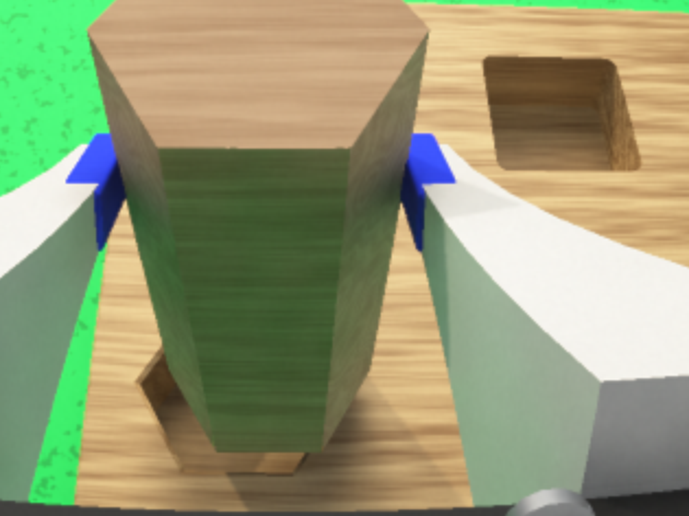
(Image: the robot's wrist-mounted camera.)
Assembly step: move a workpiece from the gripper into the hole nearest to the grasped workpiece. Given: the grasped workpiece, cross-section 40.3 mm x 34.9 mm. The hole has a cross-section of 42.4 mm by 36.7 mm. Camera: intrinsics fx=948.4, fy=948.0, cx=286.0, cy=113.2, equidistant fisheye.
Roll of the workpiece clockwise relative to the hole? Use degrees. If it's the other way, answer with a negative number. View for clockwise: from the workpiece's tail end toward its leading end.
-1
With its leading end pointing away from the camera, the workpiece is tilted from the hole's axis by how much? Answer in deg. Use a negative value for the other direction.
0
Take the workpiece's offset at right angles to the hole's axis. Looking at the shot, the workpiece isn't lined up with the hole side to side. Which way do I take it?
Left
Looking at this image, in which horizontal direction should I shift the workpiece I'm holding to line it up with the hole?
To the left.
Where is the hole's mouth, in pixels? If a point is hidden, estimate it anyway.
(241,386)
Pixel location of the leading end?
(269,370)
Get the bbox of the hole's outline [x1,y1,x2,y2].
[144, 306, 338, 471]
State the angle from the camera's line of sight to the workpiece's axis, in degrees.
24
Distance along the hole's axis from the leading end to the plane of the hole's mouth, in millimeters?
6 mm
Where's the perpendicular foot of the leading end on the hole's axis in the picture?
(240,374)
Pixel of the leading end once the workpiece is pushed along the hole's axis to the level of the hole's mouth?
(269,382)
